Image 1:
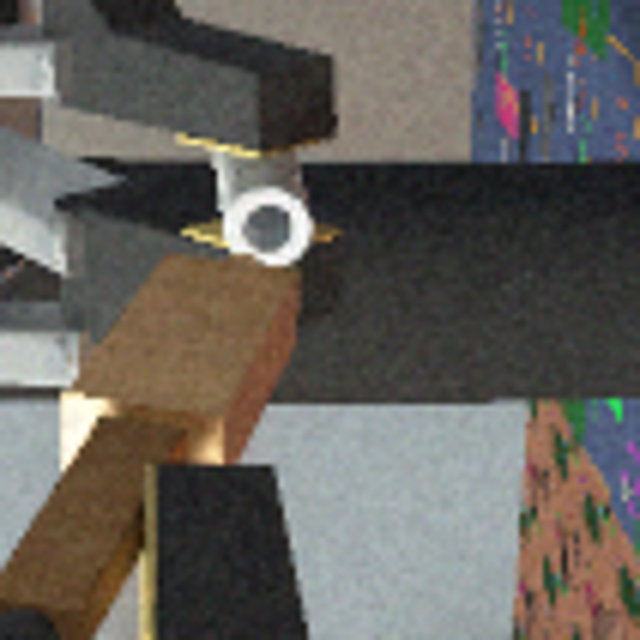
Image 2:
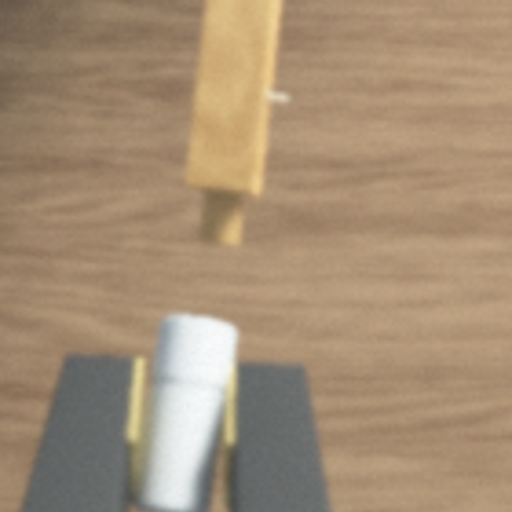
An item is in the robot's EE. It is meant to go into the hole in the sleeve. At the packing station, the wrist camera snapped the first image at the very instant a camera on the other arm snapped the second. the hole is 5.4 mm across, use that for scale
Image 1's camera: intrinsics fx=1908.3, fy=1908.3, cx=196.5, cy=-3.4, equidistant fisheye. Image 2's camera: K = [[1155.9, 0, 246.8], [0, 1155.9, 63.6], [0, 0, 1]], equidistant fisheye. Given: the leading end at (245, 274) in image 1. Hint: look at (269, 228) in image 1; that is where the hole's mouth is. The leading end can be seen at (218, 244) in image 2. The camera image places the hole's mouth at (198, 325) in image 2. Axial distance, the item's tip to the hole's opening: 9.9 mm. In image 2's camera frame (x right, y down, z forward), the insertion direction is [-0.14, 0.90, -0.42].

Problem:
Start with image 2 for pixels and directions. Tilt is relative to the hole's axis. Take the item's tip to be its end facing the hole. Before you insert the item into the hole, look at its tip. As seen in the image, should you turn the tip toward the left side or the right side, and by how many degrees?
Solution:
The left side, 2 degrees
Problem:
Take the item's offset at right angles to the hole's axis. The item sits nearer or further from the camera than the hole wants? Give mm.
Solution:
Nearer, 3 mm.
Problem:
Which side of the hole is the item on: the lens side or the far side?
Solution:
the lens side
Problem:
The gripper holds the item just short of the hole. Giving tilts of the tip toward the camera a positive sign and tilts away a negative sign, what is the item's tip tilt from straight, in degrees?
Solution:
-16°
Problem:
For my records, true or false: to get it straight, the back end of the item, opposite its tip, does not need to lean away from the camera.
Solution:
False
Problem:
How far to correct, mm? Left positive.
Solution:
1 mm
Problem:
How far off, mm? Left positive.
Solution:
-1 mm
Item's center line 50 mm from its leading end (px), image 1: (111, 498)
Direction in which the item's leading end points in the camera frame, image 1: [0.23, -0.22, 0.95]
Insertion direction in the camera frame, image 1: [-0.04, -0.25, 0.97]
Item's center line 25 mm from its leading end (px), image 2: (240, 46)
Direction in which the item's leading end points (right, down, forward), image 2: [-0.11, 0.98, -0.16]
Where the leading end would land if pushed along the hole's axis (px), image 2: (206, 321)
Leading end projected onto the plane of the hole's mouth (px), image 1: (239, 239)
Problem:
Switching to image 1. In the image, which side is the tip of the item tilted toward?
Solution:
Right
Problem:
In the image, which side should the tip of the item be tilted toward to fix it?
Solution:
Left
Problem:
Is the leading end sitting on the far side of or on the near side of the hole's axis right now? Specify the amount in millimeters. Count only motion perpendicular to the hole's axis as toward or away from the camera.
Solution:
Far side, 1 mm
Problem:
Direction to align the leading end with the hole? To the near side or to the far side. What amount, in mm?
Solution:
Near side, 1 mm
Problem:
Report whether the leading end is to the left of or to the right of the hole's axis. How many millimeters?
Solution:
Left, 3 mm
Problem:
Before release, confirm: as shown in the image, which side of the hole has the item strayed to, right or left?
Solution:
Left
